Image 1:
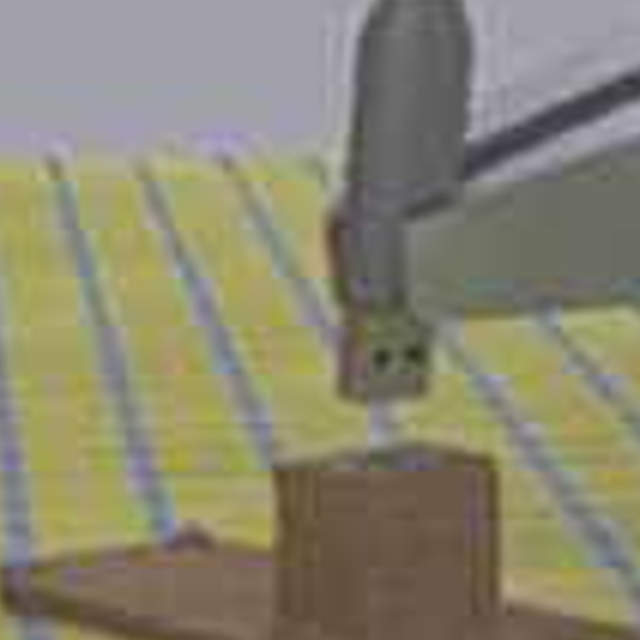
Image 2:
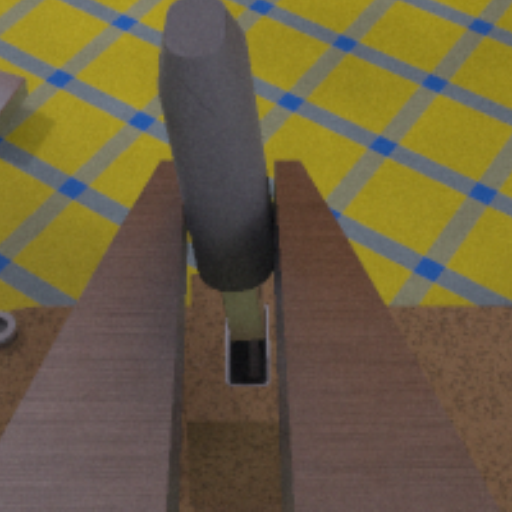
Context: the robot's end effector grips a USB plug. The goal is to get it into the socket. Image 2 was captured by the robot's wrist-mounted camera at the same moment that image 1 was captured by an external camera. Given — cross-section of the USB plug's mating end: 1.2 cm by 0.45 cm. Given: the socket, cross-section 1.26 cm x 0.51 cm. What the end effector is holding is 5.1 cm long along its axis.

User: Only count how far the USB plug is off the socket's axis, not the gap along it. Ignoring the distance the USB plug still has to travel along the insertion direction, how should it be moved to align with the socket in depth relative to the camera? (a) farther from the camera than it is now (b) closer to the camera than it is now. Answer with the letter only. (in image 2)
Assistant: b

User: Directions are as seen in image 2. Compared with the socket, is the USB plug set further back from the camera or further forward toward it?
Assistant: Further back

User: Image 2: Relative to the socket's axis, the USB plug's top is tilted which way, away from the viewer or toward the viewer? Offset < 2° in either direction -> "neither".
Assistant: Toward

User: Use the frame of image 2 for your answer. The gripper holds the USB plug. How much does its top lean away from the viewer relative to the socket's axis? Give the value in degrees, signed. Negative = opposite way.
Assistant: -3
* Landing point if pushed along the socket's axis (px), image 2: (247, 339)
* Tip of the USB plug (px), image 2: (247, 301)
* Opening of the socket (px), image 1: (386, 459)
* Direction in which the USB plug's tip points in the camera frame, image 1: [-0.12, 0.96, 0.27]
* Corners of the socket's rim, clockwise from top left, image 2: (228, 304), (265, 304), (267, 384), (228, 384)
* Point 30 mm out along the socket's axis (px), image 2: (249, 191)

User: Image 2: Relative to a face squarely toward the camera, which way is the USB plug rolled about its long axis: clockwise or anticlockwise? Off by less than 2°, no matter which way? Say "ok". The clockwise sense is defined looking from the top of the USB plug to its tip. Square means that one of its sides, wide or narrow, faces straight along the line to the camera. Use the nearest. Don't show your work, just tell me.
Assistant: Clockwise
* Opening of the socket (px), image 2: (247, 343)

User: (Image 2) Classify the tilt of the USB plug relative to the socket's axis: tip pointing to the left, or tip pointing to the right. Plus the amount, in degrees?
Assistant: 7° right

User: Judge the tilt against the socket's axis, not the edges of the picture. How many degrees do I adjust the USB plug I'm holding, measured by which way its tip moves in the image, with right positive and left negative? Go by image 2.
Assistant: -7°
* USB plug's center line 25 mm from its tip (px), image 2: (224, 177)
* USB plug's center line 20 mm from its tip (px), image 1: (397, 237)

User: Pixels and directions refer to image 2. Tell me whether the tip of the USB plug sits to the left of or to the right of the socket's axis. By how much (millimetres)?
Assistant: 0.1 mm left

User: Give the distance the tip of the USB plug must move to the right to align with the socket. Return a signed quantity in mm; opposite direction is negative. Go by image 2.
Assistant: +0.1
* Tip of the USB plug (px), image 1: (381, 396)
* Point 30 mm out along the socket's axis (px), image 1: (382, 218)
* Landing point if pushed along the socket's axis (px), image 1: (382, 460)
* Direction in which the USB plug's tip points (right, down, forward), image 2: [0.12, 0.78, 0.61]

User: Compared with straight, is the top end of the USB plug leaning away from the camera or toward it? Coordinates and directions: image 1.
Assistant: Toward

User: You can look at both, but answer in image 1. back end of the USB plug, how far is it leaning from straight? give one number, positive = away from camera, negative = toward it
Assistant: -4°
